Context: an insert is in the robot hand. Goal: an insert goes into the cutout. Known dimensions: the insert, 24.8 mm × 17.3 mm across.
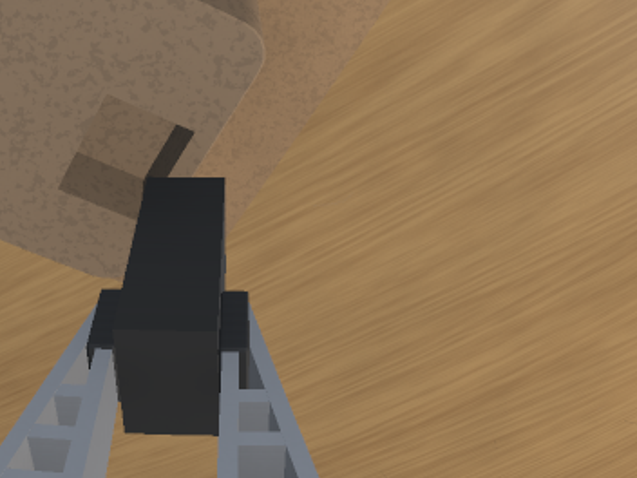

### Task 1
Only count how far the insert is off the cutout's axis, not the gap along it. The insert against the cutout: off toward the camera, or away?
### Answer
away
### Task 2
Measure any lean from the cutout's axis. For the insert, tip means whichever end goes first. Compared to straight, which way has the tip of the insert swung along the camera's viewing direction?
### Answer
Away from the camera
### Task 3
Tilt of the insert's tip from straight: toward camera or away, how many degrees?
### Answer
Away, 9°
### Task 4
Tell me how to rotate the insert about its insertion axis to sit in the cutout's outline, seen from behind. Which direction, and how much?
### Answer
Clockwise, 29 degrees
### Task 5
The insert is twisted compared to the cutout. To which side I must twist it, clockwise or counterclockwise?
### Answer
Clockwise
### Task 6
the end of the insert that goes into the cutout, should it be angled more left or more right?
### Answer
left
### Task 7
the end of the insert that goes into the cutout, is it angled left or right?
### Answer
right
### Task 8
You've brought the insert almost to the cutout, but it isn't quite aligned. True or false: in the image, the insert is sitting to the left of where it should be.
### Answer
False
